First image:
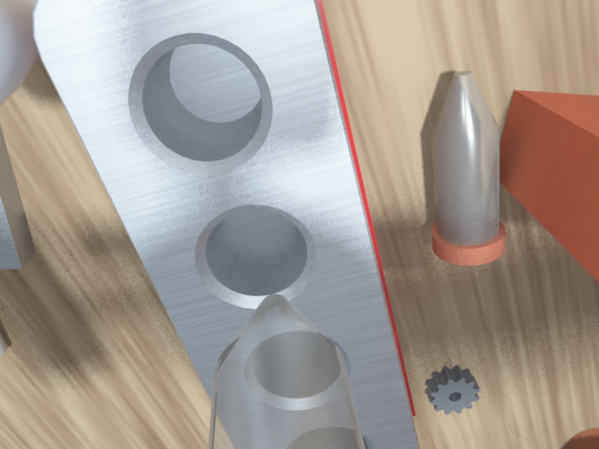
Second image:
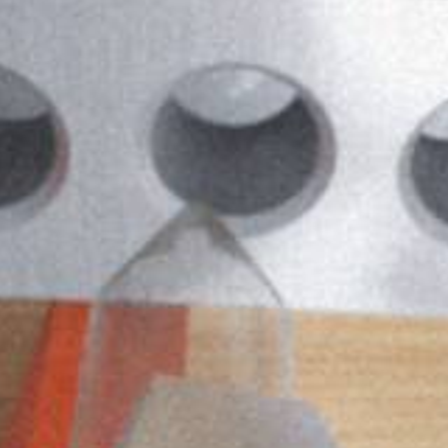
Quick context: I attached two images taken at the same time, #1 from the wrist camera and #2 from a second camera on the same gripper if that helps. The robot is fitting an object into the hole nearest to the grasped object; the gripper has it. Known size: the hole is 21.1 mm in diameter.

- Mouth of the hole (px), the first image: (256, 259)
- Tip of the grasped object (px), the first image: (274, 305)
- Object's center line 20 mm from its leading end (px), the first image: (280, 383)
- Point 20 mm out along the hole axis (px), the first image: (252, 322)
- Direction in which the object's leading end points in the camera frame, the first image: [-0.09, -0.46, 0.88]
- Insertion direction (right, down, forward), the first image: [-0.04, -0.47, 0.88]
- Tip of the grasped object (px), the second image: (197, 221)
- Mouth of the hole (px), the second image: (234, 154)
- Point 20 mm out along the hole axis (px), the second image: (235, 248)
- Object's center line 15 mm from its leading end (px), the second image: (191, 307)
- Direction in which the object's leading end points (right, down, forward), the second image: [0.06, -0.77, 0.63]
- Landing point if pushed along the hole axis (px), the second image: (199, 172)
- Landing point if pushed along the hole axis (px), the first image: (275, 272)

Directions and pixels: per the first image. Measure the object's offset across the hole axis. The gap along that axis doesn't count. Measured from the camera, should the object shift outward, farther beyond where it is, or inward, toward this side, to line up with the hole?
Inward

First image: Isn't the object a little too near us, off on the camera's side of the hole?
No

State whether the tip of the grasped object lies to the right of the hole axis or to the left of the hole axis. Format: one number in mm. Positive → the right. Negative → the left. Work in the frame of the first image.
4.0

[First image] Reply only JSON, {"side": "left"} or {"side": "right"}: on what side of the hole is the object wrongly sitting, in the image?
{"side": "right"}

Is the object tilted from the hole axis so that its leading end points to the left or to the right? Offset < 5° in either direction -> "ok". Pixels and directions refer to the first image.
ok

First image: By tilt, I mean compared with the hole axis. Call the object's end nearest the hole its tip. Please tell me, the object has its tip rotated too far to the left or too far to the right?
Too far to the left.
